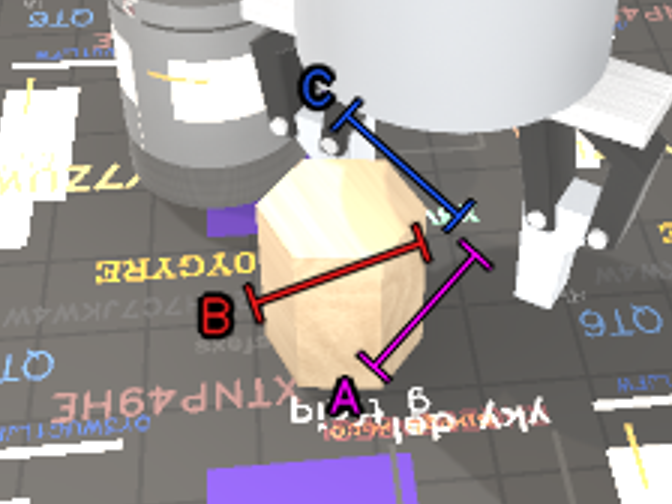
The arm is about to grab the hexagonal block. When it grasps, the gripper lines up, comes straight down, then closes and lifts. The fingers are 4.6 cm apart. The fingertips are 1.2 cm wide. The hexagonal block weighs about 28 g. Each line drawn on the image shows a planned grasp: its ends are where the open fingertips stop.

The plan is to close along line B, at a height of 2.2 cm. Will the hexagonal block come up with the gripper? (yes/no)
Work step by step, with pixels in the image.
Open fingertips: [253, 303] and [421, 242]
Way in: clear.
The fingers overlap it by 2.3 cm from their tips.
Width at the pads: 3.4 cm
Once gripped, the pads press on it head-on.
Weight: about 28 g
Center of mass: [342, 274], 0.1 cm horizontally from the middle of where it's gripped
The pads can hold that.
Answer: yes
